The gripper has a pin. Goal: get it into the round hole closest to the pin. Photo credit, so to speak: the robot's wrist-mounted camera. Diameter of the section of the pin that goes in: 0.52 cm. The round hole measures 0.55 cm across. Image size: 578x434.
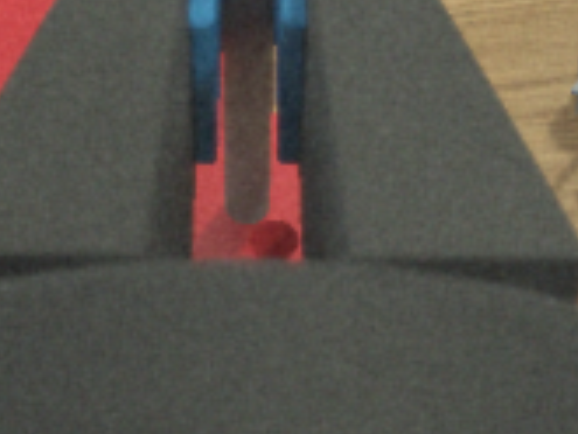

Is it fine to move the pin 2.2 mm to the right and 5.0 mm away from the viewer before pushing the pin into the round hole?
No. That move goes the wrong way. Tilt the pin's upper end 7 degrees to the left, pivoting on its tip. Move the pin 2.2 mm to the right and 5.0 mm toward the viewer. Then guide it straight in.
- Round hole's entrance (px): (274, 241)
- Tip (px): (247, 204)
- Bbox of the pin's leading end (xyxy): [224, 186, 269, 224]
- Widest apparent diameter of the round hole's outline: 50 px
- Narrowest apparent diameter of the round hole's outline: 43 px
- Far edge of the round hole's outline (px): (270, 220)
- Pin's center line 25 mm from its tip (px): (247, 41)

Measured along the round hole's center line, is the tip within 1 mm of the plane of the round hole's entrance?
Yes
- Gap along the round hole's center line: 0.5 mm
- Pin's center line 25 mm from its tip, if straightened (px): (217, 42)
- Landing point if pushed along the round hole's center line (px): (247, 207)
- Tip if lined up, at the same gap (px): (273, 238)
